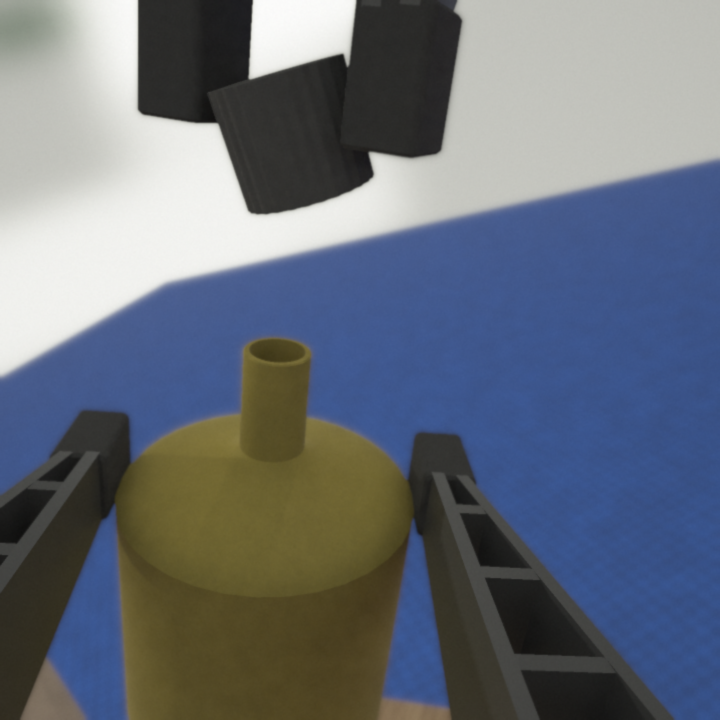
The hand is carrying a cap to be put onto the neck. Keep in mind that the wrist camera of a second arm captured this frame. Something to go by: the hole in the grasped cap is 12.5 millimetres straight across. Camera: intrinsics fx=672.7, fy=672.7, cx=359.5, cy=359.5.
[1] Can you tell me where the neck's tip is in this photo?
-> (277, 350)
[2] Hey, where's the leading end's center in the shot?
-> (310, 192)
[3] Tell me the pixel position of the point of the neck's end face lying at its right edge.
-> (312, 352)
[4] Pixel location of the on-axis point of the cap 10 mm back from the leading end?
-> (286, 108)
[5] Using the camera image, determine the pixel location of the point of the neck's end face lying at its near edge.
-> (276, 365)
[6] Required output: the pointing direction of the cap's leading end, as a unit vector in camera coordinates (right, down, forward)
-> [0.26, 0.87, 0.43]
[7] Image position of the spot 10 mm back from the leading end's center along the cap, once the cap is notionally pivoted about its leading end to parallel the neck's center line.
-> (317, 105)
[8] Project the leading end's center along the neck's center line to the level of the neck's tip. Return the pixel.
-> (296, 392)
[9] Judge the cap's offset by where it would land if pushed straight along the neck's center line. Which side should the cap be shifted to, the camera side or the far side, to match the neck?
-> The far side, 14 mm.
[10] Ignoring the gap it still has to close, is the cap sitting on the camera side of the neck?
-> Yes
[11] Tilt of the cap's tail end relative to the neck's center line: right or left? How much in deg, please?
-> 20.9° left
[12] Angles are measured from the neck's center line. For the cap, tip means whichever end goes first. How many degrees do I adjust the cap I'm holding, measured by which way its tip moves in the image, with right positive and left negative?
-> -20.9°
